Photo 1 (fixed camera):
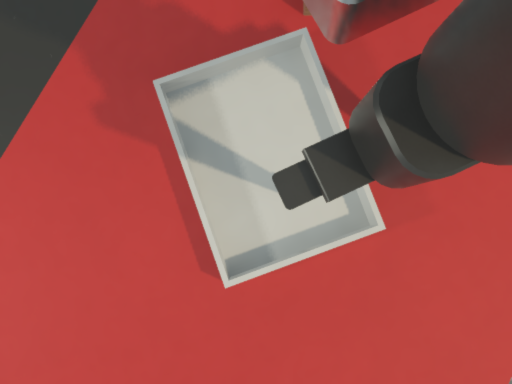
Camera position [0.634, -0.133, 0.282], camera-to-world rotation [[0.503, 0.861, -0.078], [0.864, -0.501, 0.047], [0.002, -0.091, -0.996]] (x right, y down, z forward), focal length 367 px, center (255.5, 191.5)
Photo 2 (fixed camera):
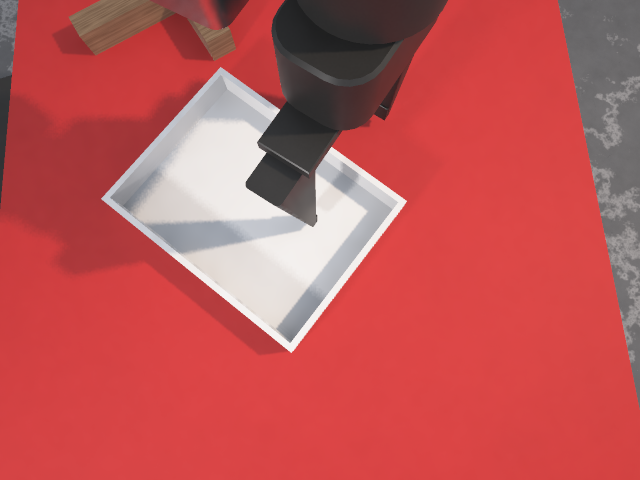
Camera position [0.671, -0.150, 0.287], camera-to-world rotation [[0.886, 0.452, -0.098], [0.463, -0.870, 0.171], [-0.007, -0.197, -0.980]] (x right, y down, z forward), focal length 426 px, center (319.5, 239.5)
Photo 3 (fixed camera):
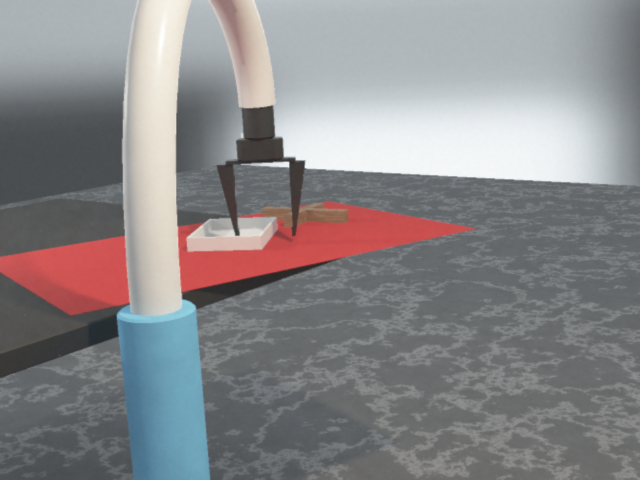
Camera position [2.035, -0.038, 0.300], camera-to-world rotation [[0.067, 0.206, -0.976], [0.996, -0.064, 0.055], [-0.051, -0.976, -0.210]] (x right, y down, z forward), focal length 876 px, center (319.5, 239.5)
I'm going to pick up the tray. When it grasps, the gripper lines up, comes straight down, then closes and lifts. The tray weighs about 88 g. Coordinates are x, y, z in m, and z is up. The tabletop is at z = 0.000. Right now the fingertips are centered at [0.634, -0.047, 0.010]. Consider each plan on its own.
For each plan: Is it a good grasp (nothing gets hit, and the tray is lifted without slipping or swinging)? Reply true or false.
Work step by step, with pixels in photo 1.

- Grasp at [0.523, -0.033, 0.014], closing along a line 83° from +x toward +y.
Open fingertips: [243, 54] and [346, 11]
Their height above the table: 0.014 m
Way in: a finger hits the tray at [243, 54].
Answer: false

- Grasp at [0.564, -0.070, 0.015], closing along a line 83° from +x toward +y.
Open fingertips: [227, 123] and [332, 79]
Their height above the table: 0.015 m
Way in: clear.
The fingers overlap it by 0.006 m from their tips.
Width at the pads: 0.004 m
Once gripped, the pads press on it about 5° from head-on.
Weight: about 88 g
Center of mass: [266, 157], 0.069 m horizontally from the middle of where it's gripped
The pads can hold that.
Answer: true
